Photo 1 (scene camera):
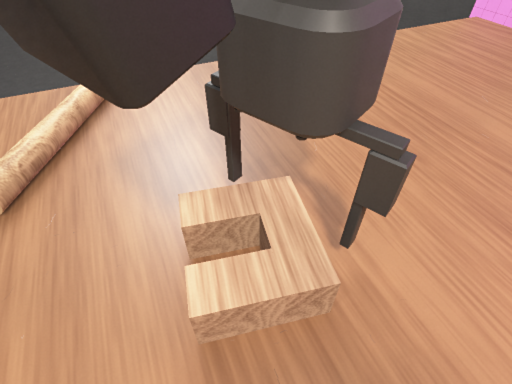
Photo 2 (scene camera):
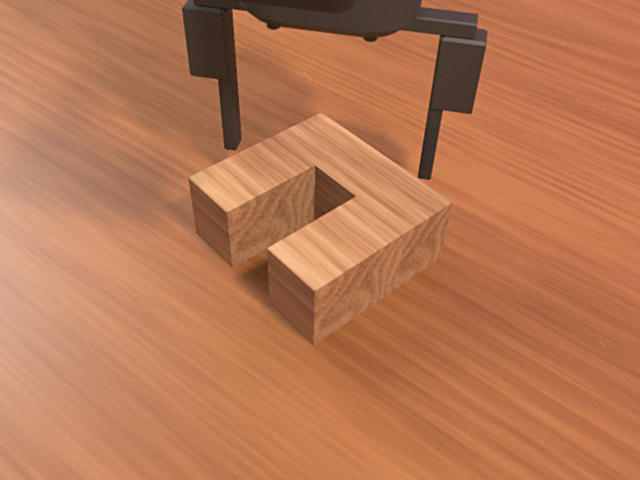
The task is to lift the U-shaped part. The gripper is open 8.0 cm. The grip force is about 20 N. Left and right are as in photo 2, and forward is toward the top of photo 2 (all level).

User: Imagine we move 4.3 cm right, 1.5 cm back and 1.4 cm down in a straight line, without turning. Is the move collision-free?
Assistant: No.
